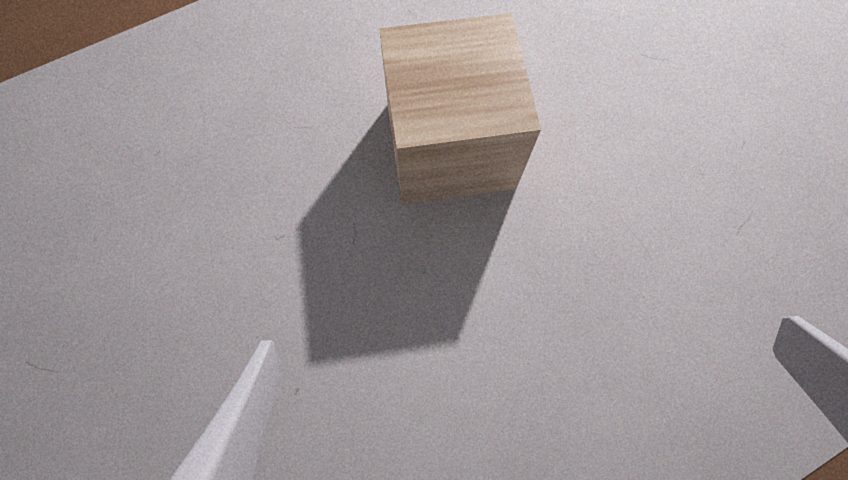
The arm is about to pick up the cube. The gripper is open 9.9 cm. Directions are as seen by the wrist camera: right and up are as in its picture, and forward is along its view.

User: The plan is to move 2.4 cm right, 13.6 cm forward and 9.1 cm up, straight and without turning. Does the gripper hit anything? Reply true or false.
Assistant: true
